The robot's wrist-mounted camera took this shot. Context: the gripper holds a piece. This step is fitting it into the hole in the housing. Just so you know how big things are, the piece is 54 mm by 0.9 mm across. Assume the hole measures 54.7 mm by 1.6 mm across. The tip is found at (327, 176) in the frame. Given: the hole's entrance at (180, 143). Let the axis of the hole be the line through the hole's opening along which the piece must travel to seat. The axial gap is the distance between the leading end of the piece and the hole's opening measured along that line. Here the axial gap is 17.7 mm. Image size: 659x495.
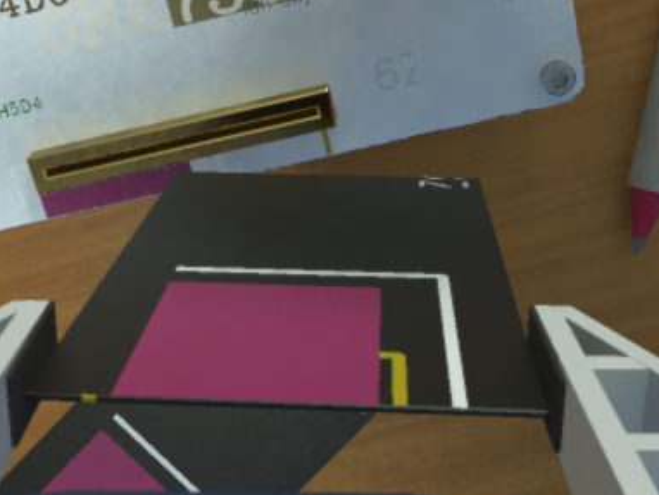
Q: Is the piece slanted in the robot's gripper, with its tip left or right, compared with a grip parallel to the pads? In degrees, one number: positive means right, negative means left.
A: 3

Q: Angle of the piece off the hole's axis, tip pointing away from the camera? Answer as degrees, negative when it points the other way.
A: 1

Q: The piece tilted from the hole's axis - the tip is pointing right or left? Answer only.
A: Right

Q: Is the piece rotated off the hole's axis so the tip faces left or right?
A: Right

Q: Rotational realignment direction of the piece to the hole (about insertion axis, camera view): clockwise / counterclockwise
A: counterclockwise
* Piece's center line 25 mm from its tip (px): (318, 220)
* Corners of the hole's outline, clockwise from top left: (48, 169), (312, 108), (314, 116), (50, 177)
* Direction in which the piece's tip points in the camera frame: [0.05, -0.26, 0.97]
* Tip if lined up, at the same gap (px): (167, 171)
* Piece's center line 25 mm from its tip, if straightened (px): (326, 226)
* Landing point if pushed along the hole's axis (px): (327, 148)
